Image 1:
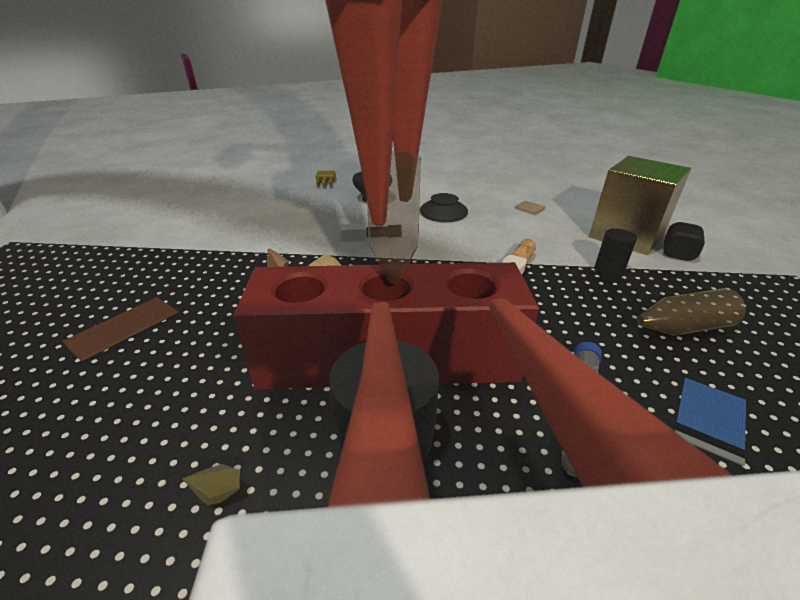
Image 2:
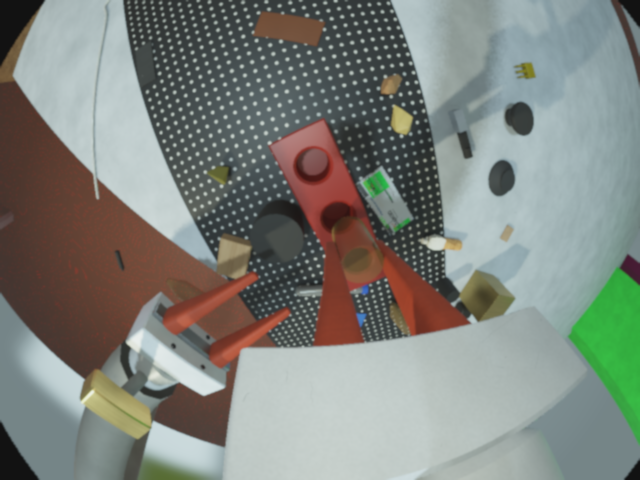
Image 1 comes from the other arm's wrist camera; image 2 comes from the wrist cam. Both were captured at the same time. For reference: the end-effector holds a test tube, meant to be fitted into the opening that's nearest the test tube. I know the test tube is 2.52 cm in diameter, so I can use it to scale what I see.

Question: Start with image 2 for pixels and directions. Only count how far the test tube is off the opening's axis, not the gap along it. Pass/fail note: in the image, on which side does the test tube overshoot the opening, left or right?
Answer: Right

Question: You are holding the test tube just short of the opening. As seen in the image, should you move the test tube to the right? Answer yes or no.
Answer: No

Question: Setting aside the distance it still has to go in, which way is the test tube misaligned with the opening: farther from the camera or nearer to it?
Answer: Farther

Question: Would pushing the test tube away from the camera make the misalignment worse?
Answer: Yes
